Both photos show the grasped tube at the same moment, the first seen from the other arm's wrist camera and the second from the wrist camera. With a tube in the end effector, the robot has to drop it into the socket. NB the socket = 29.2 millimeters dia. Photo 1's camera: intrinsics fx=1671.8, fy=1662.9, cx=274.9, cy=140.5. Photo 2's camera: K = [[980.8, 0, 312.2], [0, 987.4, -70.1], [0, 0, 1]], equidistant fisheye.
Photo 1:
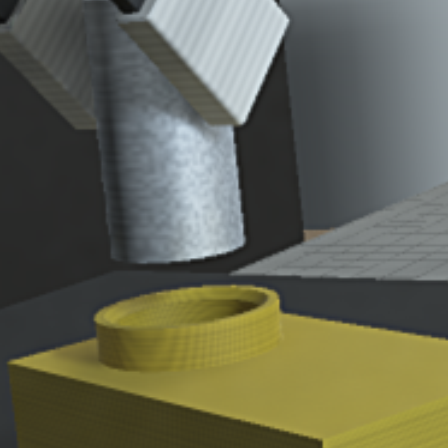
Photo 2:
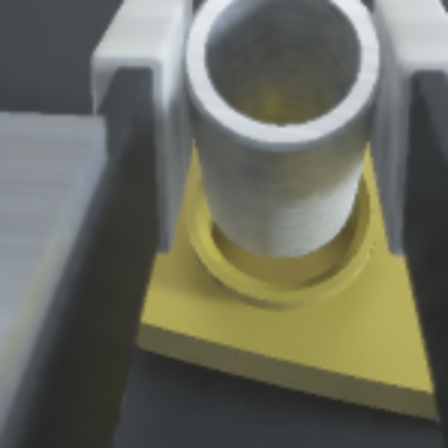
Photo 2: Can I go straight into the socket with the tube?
Yes. It's lined up and straight, so guide it straight in.
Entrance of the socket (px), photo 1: [186, 306]
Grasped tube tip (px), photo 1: [178, 248]
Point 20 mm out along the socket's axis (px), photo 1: [175, 208]
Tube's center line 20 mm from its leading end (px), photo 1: [167, 150]
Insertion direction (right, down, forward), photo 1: [0.11, 0.99, 0.11]
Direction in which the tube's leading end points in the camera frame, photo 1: [0.10, 0.99, 0.11]
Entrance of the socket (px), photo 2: [282, 206]
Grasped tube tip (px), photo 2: [279, 185]
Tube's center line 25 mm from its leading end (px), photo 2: [281, 132]
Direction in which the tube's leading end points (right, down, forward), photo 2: [-0.04, 0.56, 0.83]
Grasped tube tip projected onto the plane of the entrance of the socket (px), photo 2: [279, 205]
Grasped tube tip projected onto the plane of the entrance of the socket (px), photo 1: [184, 306]
